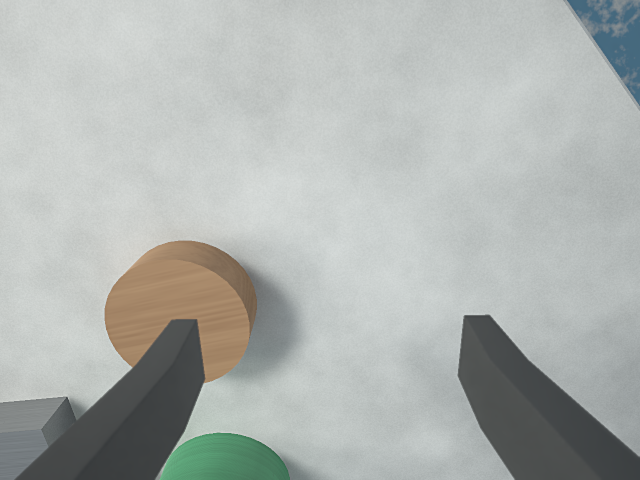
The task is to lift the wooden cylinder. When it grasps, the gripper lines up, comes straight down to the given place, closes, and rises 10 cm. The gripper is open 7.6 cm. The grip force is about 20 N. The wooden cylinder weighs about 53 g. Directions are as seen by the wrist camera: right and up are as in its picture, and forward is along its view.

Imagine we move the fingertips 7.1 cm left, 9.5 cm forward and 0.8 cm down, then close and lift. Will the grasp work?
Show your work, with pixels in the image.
Open fingertips: (111, 319) and (261, 317)
Their height above the table: 1.0 cm
Way in: clear.
The fingers overlap it by 1.4 cm from their tips.
Width at the pads: 6.8 cm
Once gripped, the pads press on it head-on.
Weight: about 53 g
Center of mass: (184, 313), 0.4 cm horizontally from the middle of where it's gripped
The pads can hold that.
Answer: Yes.
